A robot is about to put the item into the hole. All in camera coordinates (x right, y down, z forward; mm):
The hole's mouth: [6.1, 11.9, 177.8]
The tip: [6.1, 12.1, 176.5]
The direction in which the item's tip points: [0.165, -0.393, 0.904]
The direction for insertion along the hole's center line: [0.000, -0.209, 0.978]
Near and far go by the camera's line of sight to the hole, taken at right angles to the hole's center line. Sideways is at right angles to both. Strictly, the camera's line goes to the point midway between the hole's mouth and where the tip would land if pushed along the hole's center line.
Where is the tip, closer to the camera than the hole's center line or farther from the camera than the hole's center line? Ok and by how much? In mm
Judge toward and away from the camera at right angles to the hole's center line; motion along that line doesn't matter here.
0 mm

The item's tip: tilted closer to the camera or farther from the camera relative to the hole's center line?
Closer

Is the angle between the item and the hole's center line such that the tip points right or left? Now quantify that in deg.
Right, 11 degrees
